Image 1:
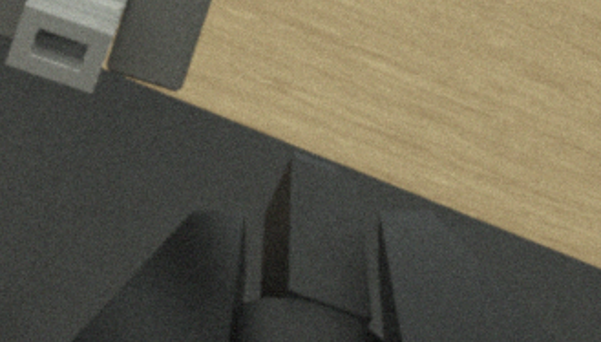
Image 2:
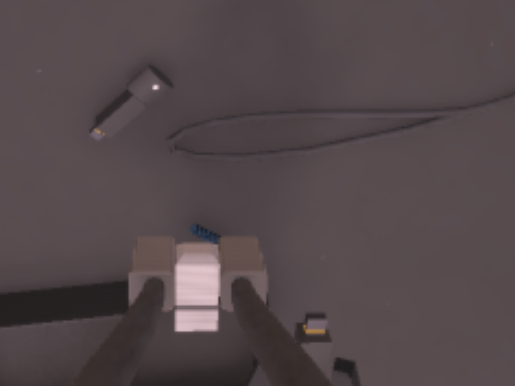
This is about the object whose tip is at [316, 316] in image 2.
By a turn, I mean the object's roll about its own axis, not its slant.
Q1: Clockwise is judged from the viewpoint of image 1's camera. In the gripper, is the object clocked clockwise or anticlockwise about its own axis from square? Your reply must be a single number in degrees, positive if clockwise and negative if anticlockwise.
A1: 23

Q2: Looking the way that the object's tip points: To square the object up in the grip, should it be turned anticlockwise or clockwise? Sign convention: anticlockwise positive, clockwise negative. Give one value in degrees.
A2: 23

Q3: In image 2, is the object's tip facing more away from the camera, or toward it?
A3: Toward
